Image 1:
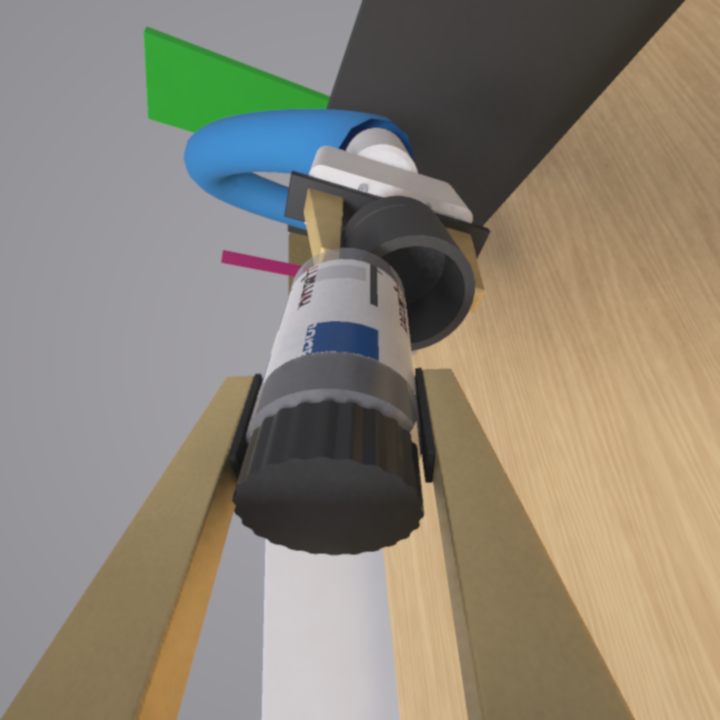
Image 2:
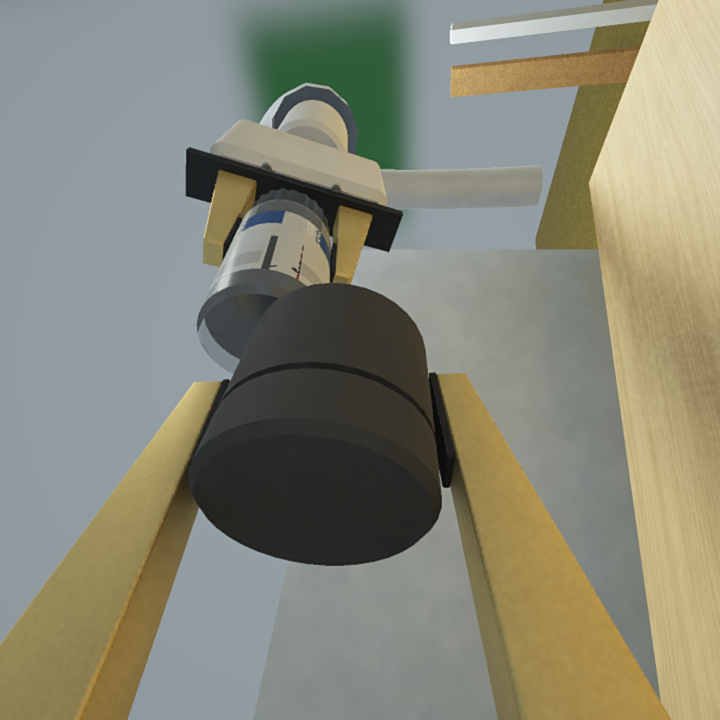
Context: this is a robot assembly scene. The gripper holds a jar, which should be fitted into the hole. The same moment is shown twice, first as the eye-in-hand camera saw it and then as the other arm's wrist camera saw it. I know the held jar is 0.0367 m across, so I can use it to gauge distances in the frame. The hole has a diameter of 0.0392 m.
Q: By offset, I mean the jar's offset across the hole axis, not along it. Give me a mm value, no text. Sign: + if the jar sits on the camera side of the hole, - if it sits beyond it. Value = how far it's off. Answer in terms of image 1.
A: 10.5
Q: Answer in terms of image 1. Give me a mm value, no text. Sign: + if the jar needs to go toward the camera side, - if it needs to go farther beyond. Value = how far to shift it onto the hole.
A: -10.5
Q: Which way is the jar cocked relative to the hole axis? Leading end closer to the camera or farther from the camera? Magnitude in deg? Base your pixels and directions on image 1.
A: Closer, 0.4 deg
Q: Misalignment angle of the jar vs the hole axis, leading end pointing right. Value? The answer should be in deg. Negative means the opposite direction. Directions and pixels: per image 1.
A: +6.3
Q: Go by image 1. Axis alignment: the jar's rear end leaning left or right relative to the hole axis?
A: Left
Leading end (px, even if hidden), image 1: (348, 298)
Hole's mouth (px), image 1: (410, 299)
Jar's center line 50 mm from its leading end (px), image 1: (337, 413)
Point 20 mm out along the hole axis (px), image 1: (421, 331)
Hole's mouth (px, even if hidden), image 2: (338, 360)
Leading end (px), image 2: (261, 342)
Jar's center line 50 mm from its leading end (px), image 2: (282, 258)
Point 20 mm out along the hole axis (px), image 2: (345, 319)
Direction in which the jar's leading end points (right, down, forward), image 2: [0.03, 0.67, -0.74]
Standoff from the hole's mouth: 0.69 cm
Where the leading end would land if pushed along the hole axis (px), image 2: (255, 357)
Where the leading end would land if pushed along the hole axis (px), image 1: (346, 288)
